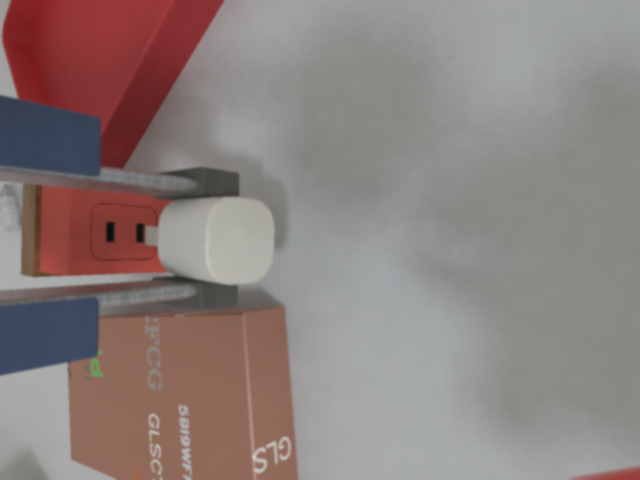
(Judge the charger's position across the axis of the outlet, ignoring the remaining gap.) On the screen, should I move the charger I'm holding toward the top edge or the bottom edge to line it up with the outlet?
top
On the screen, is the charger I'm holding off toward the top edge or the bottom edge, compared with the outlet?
bottom
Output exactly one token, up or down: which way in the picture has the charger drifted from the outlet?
down
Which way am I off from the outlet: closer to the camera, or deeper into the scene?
Closer to the camera.
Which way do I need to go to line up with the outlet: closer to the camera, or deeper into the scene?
Deeper into the scene.
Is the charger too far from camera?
No
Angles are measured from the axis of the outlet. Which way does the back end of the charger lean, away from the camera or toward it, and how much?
Toward the camera, 3 degrees.
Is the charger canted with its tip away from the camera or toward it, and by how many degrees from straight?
Tip away from the camera, 3°
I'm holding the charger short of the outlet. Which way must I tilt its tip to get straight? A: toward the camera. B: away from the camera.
A
